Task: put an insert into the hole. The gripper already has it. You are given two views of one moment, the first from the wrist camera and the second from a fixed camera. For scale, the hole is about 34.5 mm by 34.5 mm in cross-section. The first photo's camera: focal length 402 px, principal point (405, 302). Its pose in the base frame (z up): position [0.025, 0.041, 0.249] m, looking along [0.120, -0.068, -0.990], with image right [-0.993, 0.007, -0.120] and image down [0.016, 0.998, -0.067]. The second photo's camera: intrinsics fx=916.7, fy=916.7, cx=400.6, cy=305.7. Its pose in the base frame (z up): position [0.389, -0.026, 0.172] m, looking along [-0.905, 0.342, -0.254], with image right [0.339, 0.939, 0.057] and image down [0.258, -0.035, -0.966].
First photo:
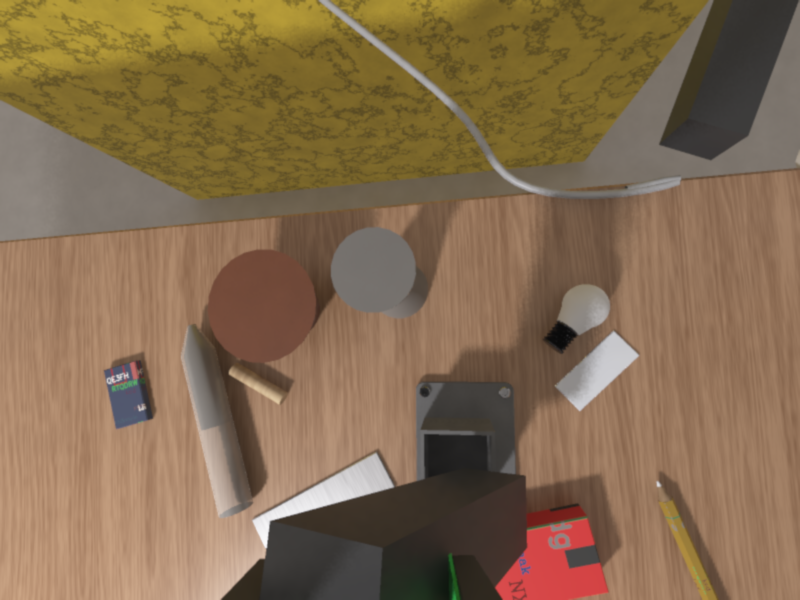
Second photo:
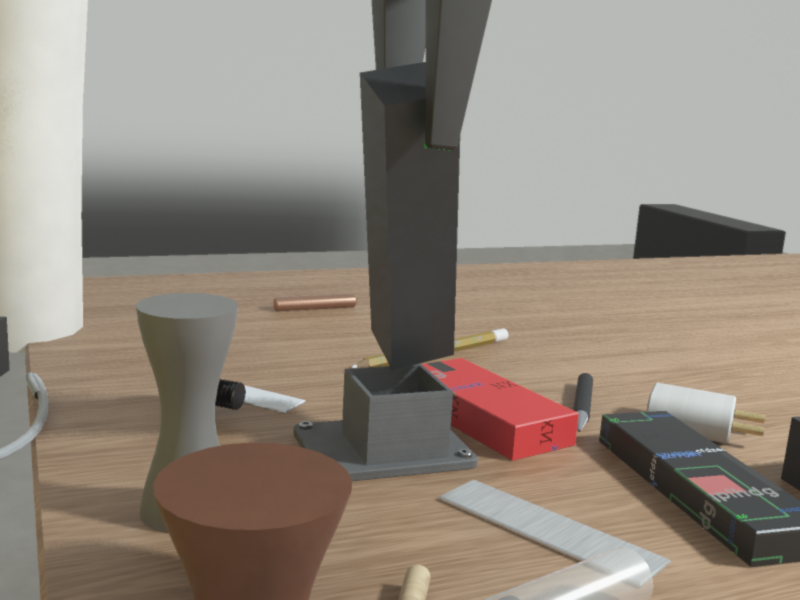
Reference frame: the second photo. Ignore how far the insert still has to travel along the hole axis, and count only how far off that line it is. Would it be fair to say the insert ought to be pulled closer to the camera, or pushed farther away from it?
pulled
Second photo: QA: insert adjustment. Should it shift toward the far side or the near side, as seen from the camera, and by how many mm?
Near side, 20.2 mm
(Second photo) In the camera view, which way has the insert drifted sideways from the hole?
To the right
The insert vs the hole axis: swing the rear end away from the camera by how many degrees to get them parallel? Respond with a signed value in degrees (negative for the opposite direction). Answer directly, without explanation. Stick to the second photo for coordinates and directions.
24
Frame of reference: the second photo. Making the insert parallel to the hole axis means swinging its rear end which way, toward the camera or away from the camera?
away
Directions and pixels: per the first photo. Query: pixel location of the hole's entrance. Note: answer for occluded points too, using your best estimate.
(457, 468)
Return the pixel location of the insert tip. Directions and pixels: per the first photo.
(494, 505)
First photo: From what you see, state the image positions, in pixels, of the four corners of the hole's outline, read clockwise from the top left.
(423, 433), (491, 435), (492, 505), (424, 502)
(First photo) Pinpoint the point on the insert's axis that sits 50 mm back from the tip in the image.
(456, 528)
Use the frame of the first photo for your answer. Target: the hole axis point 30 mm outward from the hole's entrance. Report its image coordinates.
(458, 492)
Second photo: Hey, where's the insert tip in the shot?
(411, 342)
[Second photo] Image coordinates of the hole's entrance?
(397, 379)
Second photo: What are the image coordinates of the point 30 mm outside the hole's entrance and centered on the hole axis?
(401, 315)
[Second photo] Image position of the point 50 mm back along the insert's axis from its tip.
(411, 255)
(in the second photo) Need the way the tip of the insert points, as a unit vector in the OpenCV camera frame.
[0.01, 0.78, 0.62]
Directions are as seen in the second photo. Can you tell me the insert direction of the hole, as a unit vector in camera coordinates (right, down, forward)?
[-0.06, 0.97, 0.25]
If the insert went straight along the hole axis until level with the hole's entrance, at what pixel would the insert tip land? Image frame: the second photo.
(410, 366)
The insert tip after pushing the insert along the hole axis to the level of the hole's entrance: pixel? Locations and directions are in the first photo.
(491, 495)
